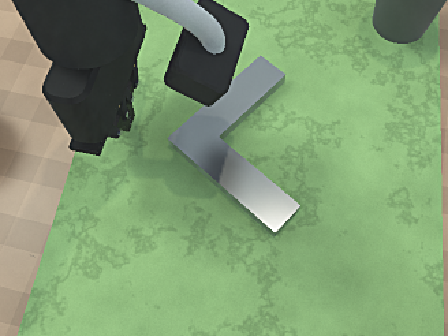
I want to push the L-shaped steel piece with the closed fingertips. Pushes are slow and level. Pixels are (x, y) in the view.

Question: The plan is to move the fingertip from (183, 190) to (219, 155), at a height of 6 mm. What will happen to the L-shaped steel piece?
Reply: It slides along with almost no turn.
